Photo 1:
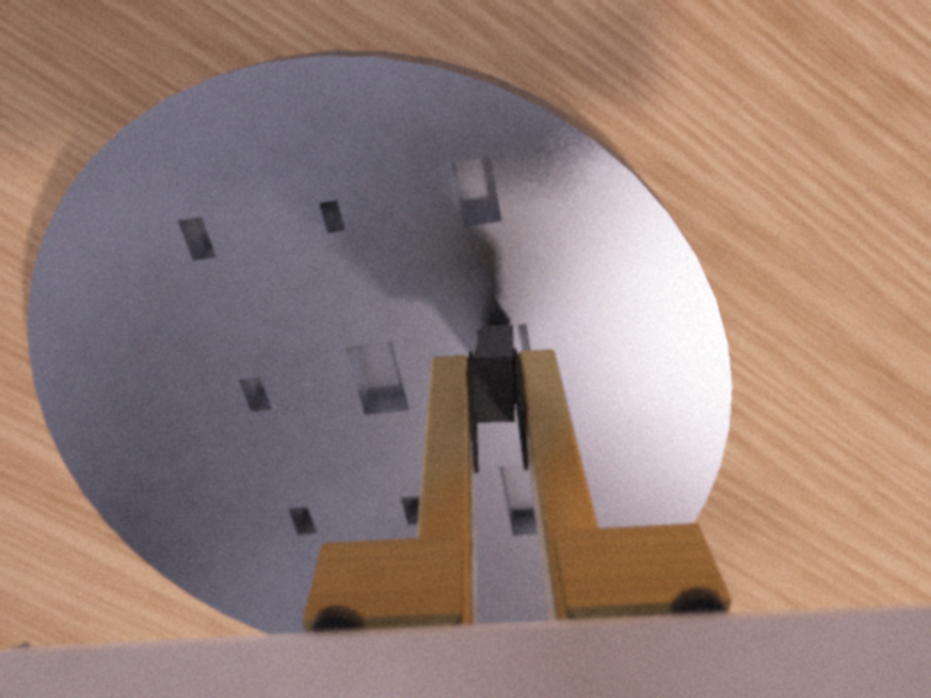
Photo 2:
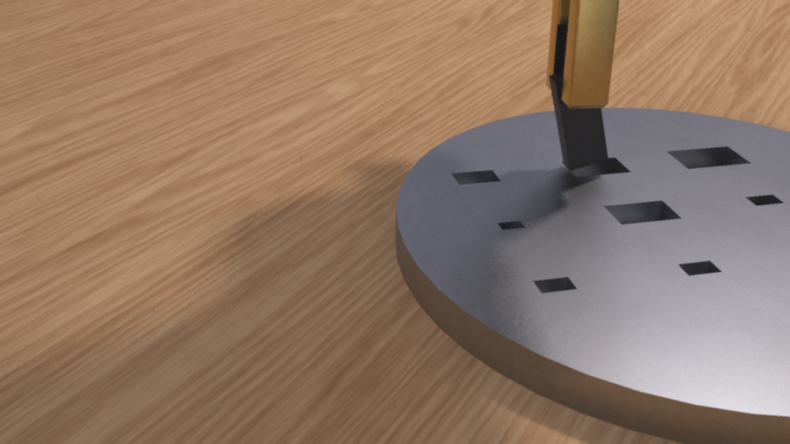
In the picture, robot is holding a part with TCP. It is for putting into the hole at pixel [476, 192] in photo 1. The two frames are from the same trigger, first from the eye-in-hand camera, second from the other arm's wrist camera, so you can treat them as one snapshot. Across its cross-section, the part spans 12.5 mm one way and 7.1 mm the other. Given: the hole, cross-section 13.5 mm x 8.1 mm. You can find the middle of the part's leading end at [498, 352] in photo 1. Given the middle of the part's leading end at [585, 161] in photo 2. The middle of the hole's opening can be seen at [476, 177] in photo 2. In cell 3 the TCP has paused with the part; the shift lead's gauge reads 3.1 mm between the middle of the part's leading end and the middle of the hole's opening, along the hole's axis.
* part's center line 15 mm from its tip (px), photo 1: [496, 369]
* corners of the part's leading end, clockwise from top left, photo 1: [481, 326], [513, 324], [515, 379], [484, 380]
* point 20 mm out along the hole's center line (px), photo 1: [469, 224]
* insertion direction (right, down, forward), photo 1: [0.09, -0.47, 0.88]
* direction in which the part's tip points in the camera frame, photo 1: [0.08, -0.22, 0.97]
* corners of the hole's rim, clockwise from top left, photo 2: [451, 173], [492, 169], [501, 181], [459, 184]
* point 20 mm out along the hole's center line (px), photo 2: [480, 117]
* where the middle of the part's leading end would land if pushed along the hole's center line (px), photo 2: [584, 169]
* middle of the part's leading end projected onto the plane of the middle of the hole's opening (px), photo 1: [499, 346]
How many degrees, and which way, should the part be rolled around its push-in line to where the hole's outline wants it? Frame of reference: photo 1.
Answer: 6° counterclockwise.
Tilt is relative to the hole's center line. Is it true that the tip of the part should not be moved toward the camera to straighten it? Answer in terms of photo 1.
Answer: No
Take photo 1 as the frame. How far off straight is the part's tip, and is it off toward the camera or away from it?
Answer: 15°, away from the camera
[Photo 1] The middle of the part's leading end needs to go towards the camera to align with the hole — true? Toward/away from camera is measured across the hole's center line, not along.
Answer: yes
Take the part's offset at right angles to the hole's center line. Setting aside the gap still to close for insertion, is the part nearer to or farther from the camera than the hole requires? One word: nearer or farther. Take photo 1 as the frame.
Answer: farther
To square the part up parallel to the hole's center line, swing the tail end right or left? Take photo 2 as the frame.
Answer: right
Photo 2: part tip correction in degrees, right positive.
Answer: -15
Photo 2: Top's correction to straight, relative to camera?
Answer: 4° away from the camera.
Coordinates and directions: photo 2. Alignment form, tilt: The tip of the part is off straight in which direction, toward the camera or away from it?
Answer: The tip is off straight by 4° away from the camera.
